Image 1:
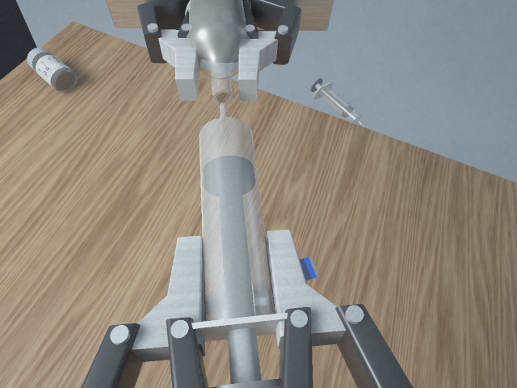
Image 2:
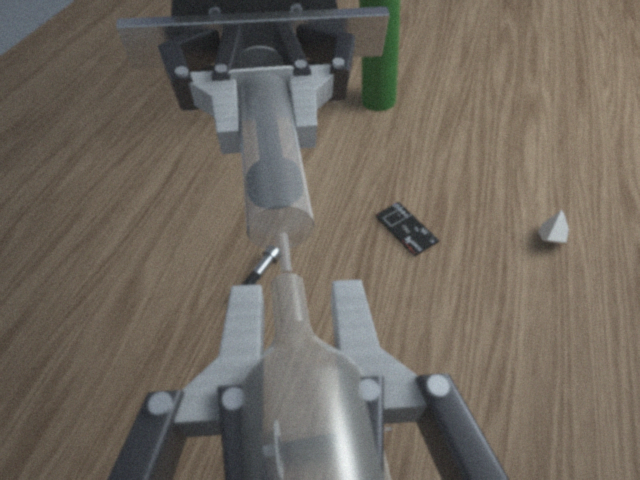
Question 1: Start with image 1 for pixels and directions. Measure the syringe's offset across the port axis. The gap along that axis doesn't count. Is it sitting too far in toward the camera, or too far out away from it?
Too far out away from it
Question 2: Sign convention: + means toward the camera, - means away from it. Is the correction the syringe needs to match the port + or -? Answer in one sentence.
The correction is +.
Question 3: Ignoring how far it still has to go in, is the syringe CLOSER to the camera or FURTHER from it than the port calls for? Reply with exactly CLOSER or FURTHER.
FURTHER
